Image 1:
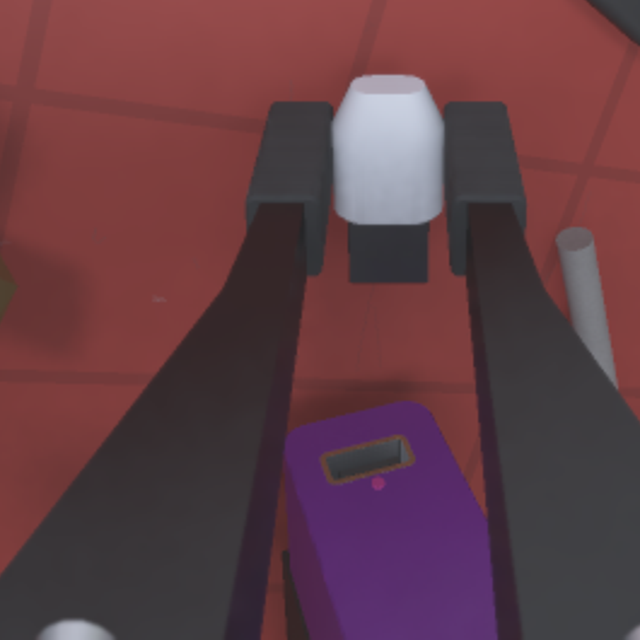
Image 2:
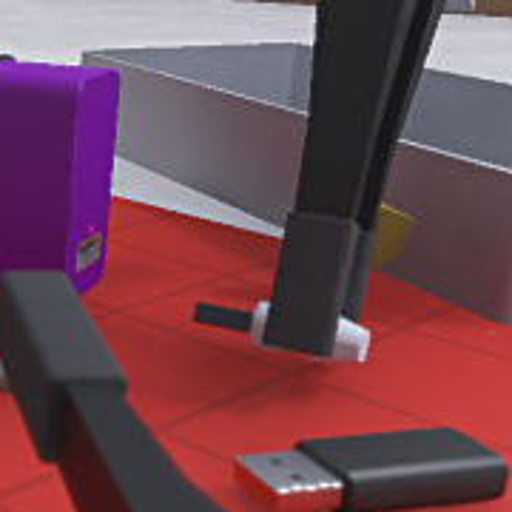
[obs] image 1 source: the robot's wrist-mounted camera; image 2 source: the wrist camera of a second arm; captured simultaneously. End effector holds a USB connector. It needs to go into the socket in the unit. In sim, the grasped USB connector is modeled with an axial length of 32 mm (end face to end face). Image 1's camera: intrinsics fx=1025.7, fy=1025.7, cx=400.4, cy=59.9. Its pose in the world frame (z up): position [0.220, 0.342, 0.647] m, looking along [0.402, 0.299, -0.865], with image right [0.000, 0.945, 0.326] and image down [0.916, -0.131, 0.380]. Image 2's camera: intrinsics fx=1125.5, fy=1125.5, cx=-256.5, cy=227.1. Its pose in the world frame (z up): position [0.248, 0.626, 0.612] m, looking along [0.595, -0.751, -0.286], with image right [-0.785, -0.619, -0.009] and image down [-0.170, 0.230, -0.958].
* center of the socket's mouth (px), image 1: (367, 459)
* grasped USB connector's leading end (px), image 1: (388, 275)
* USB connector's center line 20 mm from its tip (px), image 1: (388, 160)
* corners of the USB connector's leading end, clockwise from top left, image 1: (350, 266), (427, 266), (428, 284), (349, 284)
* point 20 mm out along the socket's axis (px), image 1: (365, 356)
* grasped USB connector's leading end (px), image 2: (201, 312)
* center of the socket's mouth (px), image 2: (88, 251)
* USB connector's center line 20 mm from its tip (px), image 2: (299, 333)
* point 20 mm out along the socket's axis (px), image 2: (174, 268)
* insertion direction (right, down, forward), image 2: [-0.79, -0.17, 0.60]
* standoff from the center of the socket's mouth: 28.5 mm
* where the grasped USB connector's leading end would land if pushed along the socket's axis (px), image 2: (76, 286)
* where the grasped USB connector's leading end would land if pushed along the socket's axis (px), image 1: (389, 419)

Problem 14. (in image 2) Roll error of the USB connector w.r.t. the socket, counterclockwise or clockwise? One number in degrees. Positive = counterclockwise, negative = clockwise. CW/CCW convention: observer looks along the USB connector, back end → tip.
-19.0

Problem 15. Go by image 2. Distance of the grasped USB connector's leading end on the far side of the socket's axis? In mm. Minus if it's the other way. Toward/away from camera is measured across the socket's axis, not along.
-3.3

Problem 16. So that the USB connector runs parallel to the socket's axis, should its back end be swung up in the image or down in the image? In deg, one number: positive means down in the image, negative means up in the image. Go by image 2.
0.0

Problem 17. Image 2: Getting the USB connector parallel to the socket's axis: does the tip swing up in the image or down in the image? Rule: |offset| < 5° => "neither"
neither

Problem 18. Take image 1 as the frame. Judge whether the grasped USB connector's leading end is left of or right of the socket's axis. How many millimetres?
right, 3.6 mm

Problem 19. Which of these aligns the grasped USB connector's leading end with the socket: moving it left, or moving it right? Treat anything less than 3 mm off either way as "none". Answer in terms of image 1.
left
